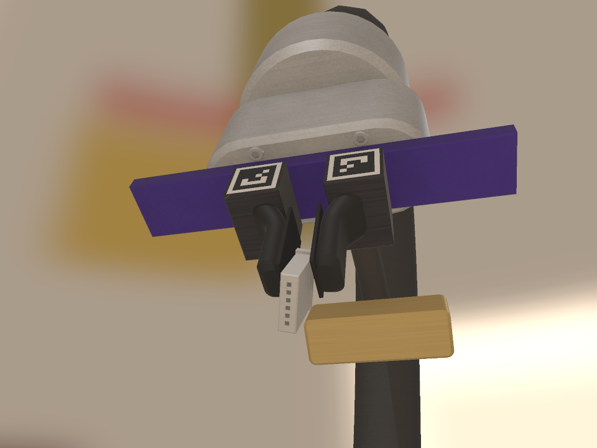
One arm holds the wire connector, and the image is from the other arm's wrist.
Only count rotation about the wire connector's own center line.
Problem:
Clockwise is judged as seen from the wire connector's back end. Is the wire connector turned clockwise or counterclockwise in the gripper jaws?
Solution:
Counterclockwise
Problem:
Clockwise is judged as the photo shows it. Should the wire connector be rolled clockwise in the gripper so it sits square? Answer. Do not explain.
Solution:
No
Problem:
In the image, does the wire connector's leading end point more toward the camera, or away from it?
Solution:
Toward
